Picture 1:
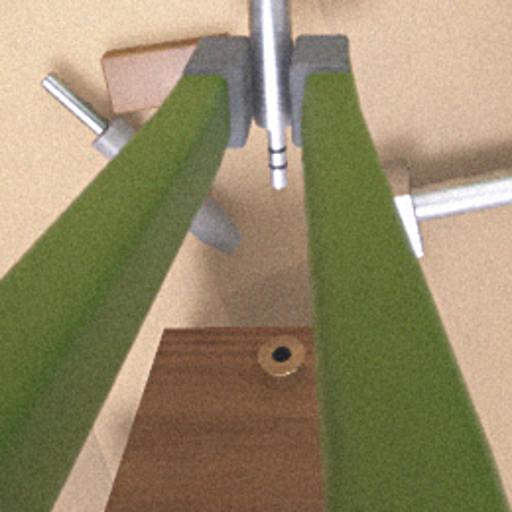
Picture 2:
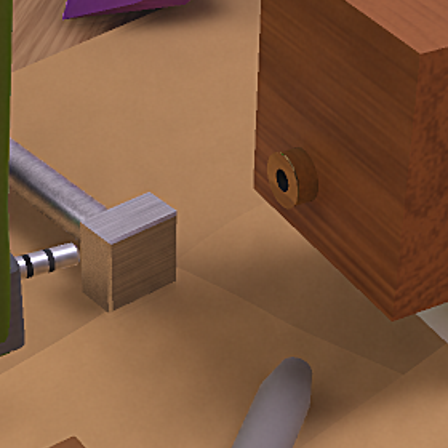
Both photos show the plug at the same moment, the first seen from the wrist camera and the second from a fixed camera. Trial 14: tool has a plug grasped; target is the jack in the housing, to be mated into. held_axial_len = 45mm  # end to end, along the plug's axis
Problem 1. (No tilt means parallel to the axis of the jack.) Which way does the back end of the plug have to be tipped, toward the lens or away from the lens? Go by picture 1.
Away from the lens

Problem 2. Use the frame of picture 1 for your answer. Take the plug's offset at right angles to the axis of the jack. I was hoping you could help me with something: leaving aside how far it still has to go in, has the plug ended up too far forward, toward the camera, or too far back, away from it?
back

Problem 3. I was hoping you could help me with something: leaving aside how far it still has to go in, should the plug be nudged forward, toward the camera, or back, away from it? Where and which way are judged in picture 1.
forward

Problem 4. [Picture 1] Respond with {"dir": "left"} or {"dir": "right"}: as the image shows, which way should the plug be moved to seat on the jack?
{"dir": "left"}

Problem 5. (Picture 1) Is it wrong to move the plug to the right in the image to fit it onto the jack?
Yes

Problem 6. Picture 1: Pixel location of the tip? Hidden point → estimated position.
(279,184)

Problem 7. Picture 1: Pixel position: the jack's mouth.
(281,354)

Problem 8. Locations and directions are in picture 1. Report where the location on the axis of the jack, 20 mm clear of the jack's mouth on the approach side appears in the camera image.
(277,266)

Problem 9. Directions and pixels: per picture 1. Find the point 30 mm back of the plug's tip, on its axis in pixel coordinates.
(271,39)

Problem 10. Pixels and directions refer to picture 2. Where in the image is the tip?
(76,253)

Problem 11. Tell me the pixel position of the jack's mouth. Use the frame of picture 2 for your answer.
(282,180)

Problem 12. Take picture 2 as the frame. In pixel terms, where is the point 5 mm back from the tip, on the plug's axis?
(45,261)

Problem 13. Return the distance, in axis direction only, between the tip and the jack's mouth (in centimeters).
3.6 cm

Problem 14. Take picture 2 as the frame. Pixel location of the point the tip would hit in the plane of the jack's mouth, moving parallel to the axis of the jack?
(279,193)

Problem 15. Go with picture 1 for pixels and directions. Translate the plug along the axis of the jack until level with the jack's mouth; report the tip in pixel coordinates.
(286,342)

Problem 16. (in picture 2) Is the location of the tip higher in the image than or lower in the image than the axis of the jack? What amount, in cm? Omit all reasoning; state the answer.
lower, 0.2 cm

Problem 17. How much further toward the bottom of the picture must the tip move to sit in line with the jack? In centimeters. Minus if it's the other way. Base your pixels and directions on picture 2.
-0.2
